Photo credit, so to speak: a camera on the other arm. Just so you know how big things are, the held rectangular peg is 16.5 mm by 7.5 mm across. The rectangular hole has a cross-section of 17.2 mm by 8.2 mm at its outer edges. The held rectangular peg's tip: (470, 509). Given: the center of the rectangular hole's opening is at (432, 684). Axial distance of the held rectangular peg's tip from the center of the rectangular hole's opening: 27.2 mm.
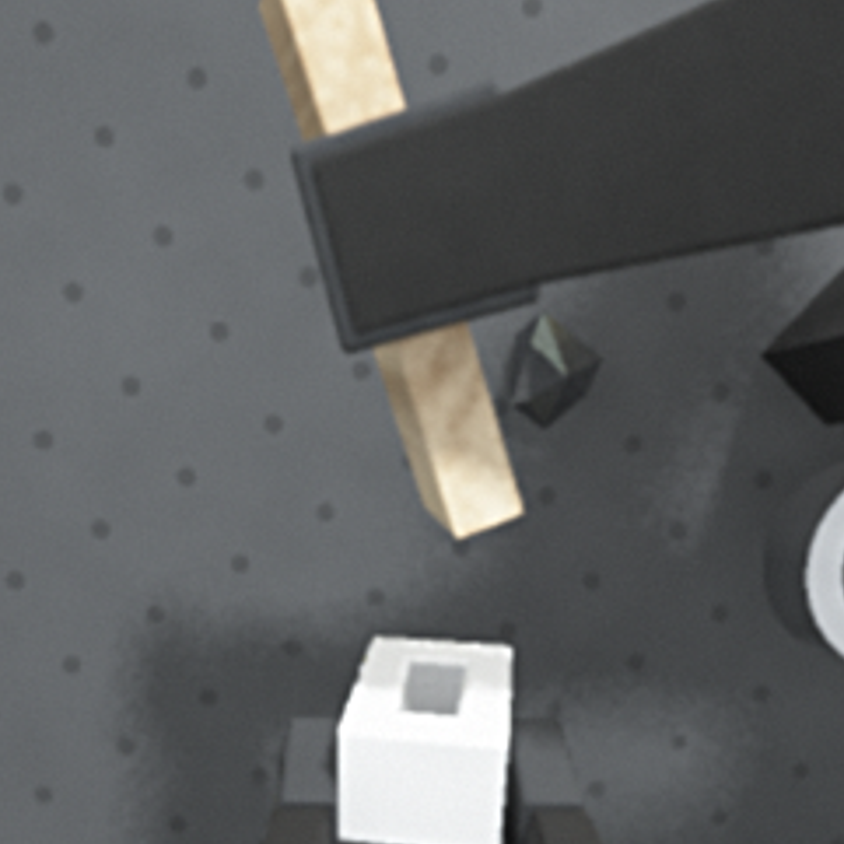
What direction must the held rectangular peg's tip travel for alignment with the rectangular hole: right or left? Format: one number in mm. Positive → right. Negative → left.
-3.6

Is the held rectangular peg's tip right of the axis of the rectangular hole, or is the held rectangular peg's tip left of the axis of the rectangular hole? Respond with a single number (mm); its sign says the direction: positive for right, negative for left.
3.6

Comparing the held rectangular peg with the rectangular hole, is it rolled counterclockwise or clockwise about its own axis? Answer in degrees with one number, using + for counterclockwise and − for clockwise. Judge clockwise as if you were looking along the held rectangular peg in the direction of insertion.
18.5

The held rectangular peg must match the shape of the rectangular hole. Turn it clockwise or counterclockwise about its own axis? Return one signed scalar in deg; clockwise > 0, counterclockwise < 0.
18.5

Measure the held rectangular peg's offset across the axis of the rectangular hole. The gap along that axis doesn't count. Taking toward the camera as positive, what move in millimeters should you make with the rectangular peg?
-8.8 mm

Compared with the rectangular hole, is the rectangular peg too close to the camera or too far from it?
Too close

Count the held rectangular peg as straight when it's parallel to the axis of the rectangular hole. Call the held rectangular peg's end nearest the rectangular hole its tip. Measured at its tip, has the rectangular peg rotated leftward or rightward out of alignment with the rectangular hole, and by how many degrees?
Rightward, 19.9°

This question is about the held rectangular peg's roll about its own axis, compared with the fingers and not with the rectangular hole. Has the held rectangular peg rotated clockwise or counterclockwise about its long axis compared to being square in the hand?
counterclockwise

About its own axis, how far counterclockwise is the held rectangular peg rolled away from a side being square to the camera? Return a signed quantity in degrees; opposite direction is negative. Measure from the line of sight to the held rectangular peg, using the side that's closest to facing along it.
10.4
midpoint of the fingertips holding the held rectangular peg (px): (346, 252)
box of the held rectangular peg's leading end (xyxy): [424, 484, 522, 537]
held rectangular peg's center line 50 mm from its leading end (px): (321, 35)
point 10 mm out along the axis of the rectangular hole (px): (435, 616)
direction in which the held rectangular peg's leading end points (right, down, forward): [0.34, 0.87, 0.37]
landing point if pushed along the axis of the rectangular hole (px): (458, 716)
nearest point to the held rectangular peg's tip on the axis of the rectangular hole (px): (441, 488)
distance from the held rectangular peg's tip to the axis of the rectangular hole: 9.5 mm
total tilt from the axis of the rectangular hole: 19.9°
